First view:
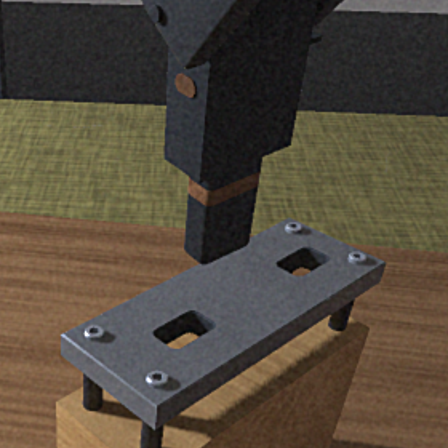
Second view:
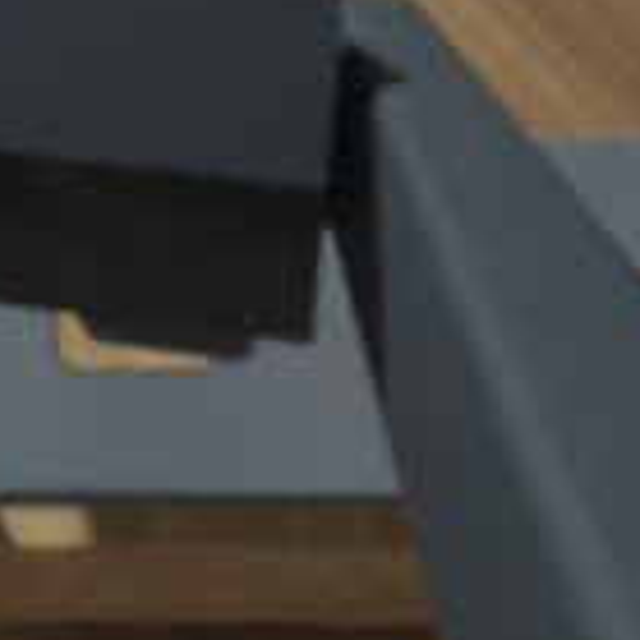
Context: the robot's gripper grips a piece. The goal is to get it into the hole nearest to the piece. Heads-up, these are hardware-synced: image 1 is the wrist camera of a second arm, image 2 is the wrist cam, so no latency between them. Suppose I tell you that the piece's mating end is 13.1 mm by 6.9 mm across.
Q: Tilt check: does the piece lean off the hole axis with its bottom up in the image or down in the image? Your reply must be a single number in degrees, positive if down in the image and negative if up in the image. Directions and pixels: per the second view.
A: -3

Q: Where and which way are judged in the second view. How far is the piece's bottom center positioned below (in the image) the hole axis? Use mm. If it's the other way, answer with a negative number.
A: 4.3

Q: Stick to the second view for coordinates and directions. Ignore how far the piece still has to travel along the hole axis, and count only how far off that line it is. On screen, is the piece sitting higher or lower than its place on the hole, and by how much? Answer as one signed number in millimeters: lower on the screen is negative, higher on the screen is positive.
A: -4.3 mm

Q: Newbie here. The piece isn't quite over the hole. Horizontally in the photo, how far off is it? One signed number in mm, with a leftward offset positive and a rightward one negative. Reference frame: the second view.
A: -1.7 mm

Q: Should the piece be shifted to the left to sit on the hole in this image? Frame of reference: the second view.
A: Yes

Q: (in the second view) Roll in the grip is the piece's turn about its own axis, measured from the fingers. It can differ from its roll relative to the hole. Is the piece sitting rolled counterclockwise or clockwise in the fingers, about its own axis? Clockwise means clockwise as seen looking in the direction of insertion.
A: clockwise

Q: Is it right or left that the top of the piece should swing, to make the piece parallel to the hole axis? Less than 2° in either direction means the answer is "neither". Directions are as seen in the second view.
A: right

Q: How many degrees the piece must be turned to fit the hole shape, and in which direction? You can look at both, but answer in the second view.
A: 8° counterclockwise

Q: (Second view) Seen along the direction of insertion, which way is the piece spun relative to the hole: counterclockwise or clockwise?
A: It's spun clockwise.
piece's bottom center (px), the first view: (216, 247)
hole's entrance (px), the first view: (184, 328)
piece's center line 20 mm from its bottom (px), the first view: (226, 161)
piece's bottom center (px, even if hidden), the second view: (173, 306)
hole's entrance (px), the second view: (137, 320)
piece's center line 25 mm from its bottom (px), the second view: (154, 233)
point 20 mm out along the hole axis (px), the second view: (148, 260)
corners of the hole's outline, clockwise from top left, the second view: (58, 274), (216, 275), (219, 366), (57, 365)
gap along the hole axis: 23.4 mm
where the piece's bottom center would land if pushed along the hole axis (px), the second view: (157, 372)
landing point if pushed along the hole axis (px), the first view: (203, 335)
